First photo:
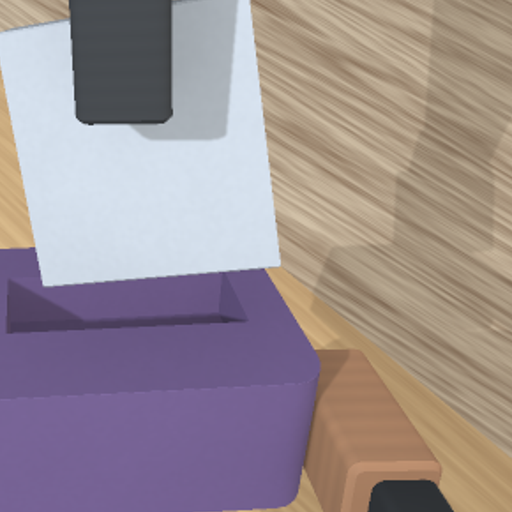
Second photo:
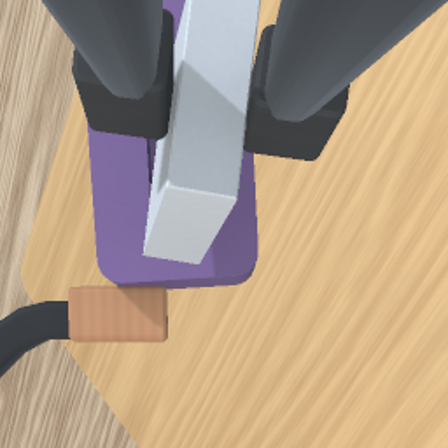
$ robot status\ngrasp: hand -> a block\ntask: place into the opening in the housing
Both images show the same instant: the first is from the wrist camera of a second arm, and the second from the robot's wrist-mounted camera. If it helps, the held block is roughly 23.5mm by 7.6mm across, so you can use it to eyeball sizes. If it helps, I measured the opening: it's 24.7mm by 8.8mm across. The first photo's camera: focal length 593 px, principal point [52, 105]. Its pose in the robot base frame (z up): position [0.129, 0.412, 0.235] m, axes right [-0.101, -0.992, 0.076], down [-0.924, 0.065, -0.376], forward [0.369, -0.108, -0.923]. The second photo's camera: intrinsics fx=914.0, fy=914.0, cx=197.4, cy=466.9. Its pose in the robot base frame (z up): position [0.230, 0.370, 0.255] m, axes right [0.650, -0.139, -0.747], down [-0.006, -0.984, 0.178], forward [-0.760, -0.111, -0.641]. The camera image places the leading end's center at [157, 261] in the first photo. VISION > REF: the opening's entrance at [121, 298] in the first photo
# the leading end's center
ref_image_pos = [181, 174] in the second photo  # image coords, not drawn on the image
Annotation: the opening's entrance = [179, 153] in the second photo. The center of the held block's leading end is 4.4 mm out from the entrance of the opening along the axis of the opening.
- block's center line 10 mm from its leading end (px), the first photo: [143, 171]
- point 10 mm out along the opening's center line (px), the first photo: [123, 218]
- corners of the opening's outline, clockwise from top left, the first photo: [8, 278], [222, 268], [249, 321], [5, 333]
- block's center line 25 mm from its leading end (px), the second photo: [212, 91]
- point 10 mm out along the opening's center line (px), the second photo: [175, 136]
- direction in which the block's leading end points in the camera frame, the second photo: [-0.15, 0.04, 0.99]
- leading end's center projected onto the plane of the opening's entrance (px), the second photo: [182, 181]
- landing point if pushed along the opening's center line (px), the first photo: [155, 295]

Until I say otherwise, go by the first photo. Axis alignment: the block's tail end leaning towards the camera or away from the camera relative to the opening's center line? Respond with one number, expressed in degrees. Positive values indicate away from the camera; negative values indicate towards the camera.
9

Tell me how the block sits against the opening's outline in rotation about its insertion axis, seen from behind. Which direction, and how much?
Clockwise, 11 degrees

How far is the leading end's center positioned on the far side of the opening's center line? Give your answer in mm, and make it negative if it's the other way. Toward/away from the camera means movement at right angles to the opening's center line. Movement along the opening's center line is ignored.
1.0

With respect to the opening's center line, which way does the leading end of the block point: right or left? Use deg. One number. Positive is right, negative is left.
10

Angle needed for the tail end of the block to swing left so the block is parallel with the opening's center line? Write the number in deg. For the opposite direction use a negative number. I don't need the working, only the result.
-10
